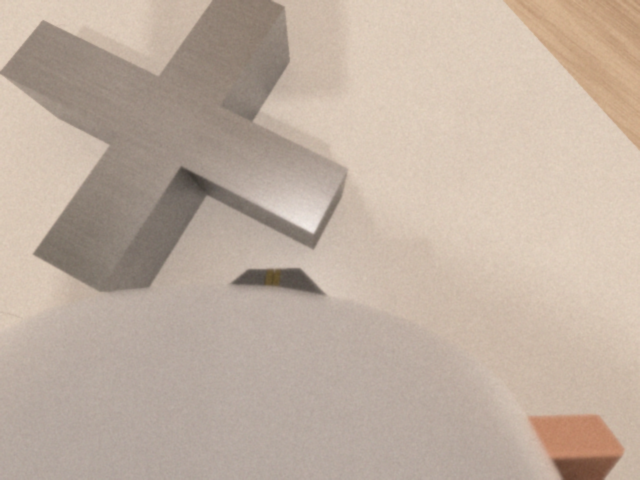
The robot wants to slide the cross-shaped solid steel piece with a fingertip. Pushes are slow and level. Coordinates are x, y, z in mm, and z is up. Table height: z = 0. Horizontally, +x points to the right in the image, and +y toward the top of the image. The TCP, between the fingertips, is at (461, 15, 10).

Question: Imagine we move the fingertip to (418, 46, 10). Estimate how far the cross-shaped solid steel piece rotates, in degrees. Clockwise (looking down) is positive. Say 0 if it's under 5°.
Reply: 29
